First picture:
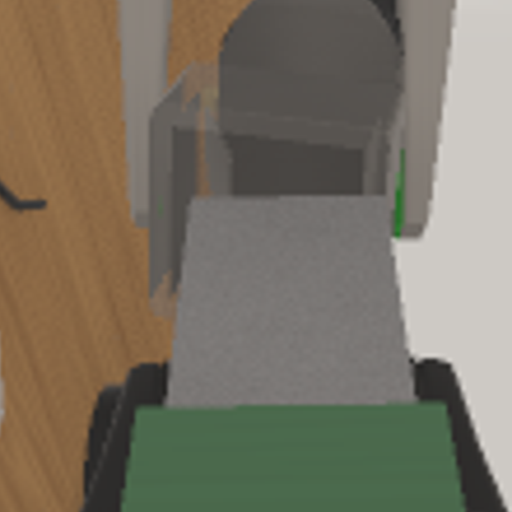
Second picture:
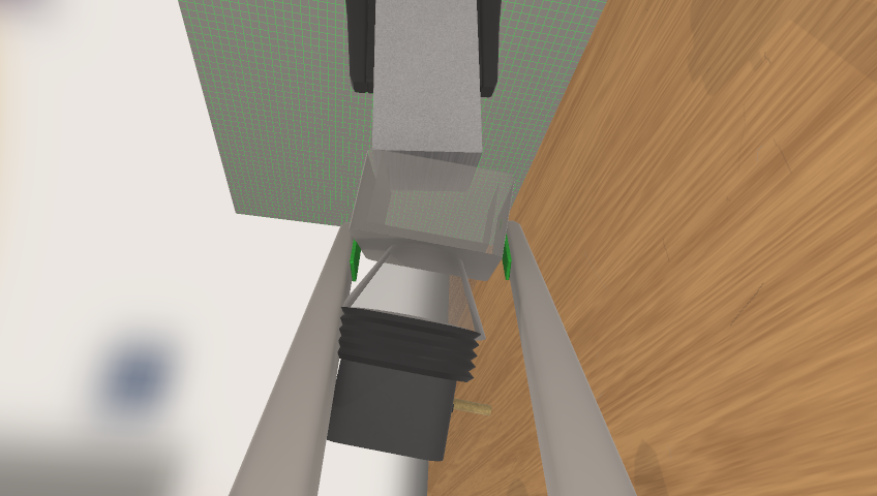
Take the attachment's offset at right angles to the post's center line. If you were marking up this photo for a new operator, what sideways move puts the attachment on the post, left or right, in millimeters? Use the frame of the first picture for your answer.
Right, 3 mm

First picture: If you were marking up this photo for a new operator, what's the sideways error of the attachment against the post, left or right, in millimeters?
Left, 3 mm

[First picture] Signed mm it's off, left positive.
3 mm

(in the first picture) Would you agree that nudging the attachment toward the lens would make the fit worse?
Yes

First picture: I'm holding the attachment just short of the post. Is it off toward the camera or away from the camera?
It's off toward the camera.

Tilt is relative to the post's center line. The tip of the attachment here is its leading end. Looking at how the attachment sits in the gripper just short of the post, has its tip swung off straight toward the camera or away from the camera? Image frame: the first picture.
Its tip has swung 2° toward the camera.

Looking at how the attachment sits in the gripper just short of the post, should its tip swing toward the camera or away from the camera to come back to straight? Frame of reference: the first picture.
Its tip should swing 2° away from the camera.

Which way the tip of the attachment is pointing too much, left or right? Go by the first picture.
It points too much to the left.

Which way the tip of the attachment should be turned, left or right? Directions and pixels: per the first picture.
It should be turned to the right.
